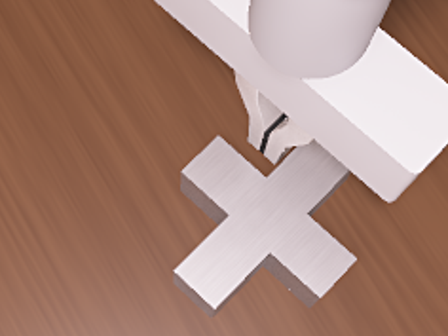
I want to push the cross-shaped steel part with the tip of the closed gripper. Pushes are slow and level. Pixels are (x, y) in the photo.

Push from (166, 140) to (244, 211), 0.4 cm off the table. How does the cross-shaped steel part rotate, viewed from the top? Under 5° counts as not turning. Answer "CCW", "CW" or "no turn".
no turn
